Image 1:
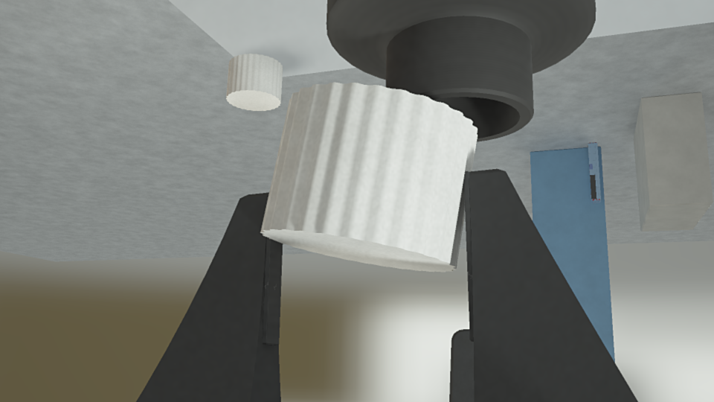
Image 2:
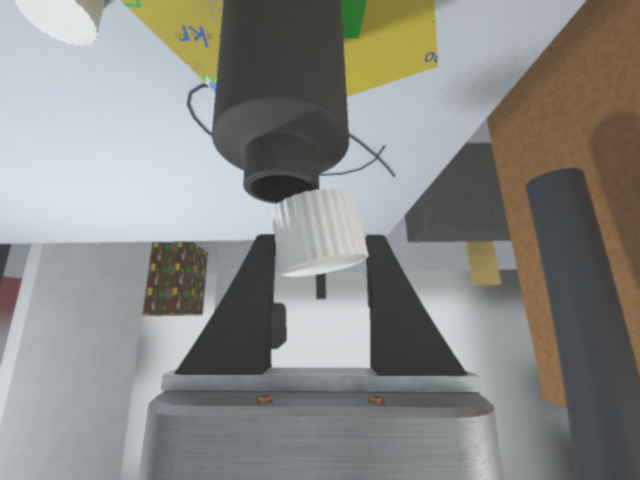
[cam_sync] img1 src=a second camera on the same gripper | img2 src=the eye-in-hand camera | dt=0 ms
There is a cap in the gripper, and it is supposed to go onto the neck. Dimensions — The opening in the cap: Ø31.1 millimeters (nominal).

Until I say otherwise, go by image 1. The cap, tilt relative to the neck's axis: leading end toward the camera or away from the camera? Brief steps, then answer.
If it were straight, the cap would be seen about 69° from end-on
It's seen about 72° from end-on
Its rear end leans 72 - 69 = 3° away from the camera, so its leading end points toward the camera
Answer: Toward

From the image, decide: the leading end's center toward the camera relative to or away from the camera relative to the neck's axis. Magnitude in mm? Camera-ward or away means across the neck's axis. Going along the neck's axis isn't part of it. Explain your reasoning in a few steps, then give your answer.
Image 1: leading end at (382,121), neck at (458,120)
Image 2: leading end at (313,208), neck at (281,190)
Let g be the gap along the axis, d the offset away from image 1's camera, and s the offset to the right in image 1
s ≈ -15.0 mm
In image 1 it looks -0.3 mm out along the axis: 0.93 g + 0.35 d + 0.02 s = -0.3
In image 2 it looks 7.4 mm out along the axis: 0.9 g - 0.43 d - 0.06 s = 7.4
Solving: g = 3.2 mm, d = -8.5 mm
Answer: Toward, 8.5 mm

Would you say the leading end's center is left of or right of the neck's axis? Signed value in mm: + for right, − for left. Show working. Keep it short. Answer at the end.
Leading end at (382,121), neck at (458,120)
Gap along the axis ≈ 3.2 mm
Pushed straight on, it lands at (383,105)
Its miss has a component of 75.3 px left
Scale that way ≈ 5.03 px/mm
Offset = 75.3 / 5.03 = 15.0 mm
Answer: -15.0
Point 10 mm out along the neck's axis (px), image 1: (458,167)
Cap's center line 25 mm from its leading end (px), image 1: (359,247)
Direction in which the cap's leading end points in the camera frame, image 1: [0.18, -0.97, 0.19]
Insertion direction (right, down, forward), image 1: [0.02, -0.97, 0.24]
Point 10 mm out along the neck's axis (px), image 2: (281,213)
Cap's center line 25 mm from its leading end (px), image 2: (324,264)
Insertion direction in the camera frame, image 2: [-0.02, -0.96, 0.27]
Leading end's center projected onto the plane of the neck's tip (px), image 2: (313,201)

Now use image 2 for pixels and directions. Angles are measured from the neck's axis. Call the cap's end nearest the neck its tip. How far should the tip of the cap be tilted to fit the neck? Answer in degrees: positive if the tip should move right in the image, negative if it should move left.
+10°

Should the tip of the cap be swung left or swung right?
It should be swung right.
